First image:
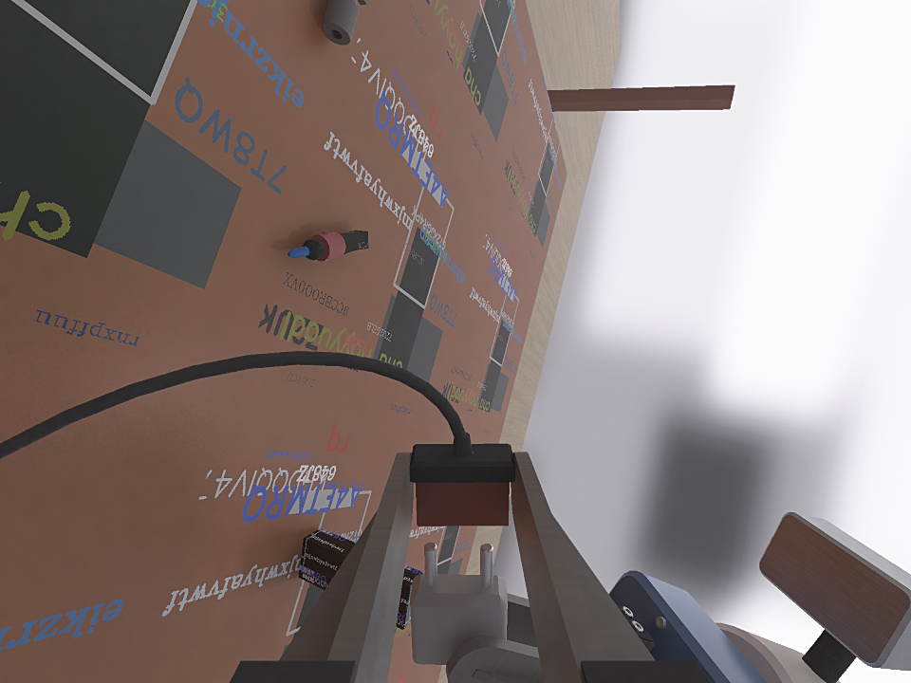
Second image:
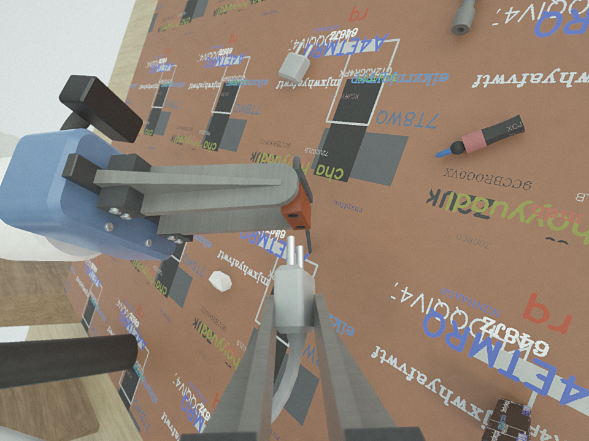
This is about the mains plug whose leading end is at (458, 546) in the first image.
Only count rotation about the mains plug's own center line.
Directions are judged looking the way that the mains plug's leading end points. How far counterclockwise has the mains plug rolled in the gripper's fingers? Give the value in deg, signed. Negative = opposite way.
15
